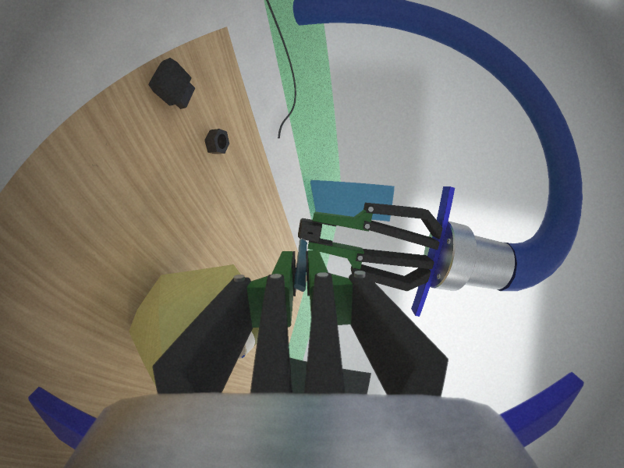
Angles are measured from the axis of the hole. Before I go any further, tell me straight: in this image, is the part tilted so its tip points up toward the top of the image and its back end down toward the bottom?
Yes

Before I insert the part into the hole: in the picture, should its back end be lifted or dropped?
Lifted

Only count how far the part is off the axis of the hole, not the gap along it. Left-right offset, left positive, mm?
6.0 mm

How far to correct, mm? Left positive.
-6.0 mm

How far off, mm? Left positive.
6.0 mm

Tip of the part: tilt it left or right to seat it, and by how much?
Left by 2°

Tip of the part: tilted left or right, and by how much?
Right by 2°

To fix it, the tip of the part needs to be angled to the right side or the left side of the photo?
It needs to be angled to the left side.

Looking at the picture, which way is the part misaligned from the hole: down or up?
Down

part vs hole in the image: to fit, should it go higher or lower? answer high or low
high
